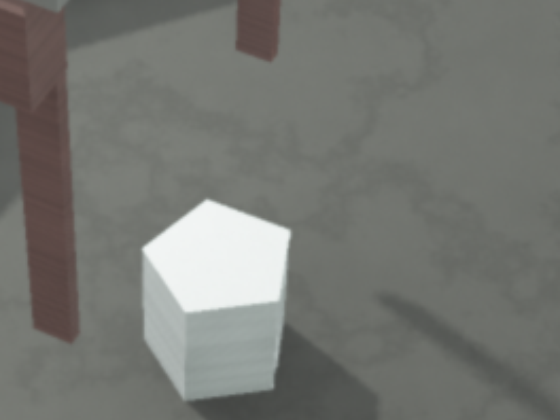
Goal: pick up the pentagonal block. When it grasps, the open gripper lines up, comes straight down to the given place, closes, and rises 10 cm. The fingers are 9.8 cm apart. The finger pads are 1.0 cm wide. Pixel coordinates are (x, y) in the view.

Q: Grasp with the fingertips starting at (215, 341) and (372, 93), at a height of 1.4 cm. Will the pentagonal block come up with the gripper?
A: No
